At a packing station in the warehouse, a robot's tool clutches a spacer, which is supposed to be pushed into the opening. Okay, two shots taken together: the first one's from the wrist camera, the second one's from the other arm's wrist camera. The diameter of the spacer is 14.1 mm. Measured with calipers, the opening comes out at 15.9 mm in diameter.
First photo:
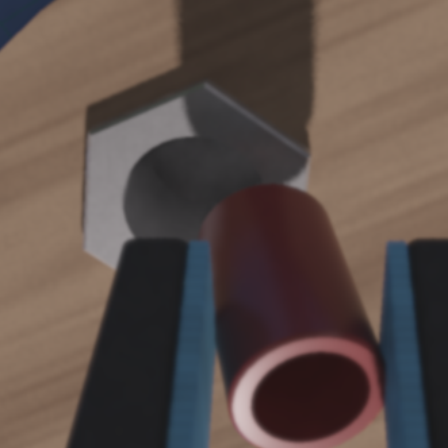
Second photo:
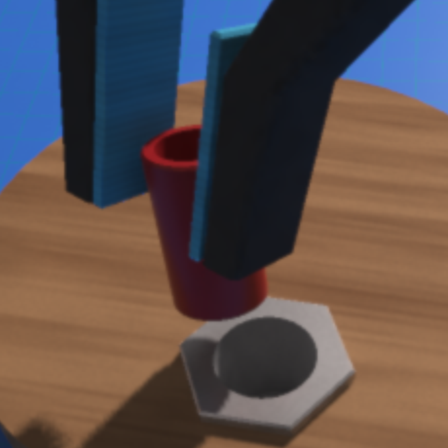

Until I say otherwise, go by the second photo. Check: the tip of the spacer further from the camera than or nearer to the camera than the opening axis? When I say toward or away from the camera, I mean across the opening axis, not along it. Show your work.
The second photo: tip at (220, 294), opening at (265, 356)
The first photo: tip at (265, 241), opening at (194, 204)
Let g be the gap along the axis, d the offset away from the second photo's camera, and s the offset to the right in the second photo
s ≈ -4.9 mm
In the second photo it looks 10.0 mm out along the axis: 0.62 g + 0.78 d + 0.02 s = 10.0
In the first photo it looks 7.9 mm across the axis (right is positive): 0.88 d - 0.48 s = 7.9
Solving: g = 8.4 mm, d = 6.3 mm
So: Further
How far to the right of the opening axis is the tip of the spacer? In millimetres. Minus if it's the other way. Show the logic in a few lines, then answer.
Tip at (220, 294), opening at (265, 356)
Gap along the axis ≈ 8.2 mm
Pushed straight in, it lands at (228, 330)
Its miss has a component of 32.0 px to the left
Scale that way ≈ 6.54 px/mm
Offset = 32.0 / 6.54 = 4.9 mm
So: -4.9
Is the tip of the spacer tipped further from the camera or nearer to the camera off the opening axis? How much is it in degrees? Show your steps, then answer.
If it were straight, the spacer would be seen about 43° from end-on
It's seen about 59° from end-on
Its back end leans 59 - 43 = 16° further from the camera, so its tip points nearer to the camera
So: Nearer, 16 degrees
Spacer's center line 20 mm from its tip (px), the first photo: (303, 372)
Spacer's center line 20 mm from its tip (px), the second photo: (197, 167)
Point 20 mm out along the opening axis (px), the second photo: (251, 264)
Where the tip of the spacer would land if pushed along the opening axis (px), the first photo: (267, 210)
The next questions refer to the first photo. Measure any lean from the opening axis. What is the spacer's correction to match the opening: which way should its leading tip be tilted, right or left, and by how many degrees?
Right, 13 degrees
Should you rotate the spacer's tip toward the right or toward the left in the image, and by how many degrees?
Toward the right, 13°
